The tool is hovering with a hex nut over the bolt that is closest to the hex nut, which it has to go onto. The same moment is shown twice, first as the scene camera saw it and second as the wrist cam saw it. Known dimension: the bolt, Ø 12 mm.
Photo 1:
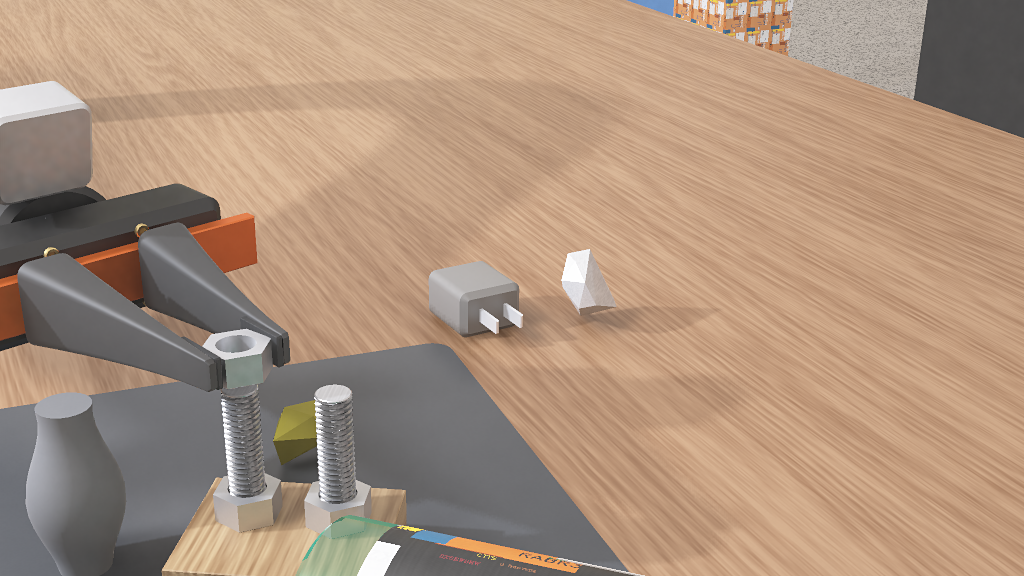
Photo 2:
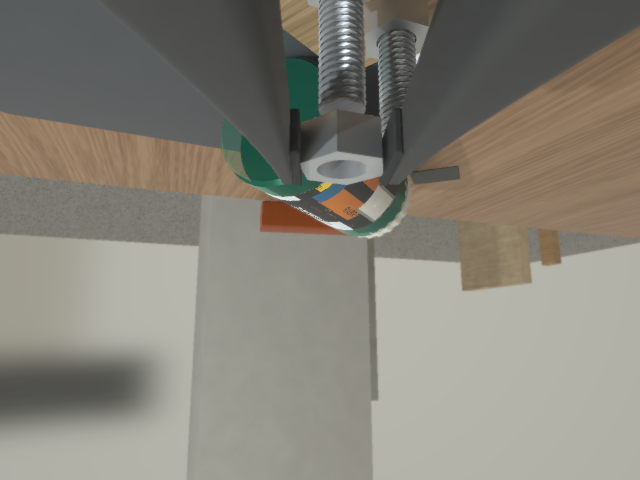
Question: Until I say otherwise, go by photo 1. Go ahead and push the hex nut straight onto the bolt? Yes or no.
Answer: Yes. It's lined up and straight, so slide it straight on.
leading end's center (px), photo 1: (238, 373)
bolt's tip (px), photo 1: (239, 387)
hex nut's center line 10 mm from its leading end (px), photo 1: (235, 344)
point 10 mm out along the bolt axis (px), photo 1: (237, 358)
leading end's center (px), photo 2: (341, 130)
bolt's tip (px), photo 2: (342, 111)
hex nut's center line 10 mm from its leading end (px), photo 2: (342, 169)
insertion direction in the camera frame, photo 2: [0.00, -0.98, 0.20]
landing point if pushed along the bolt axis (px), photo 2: (341, 112)
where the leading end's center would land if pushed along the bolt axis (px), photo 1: (239, 387)
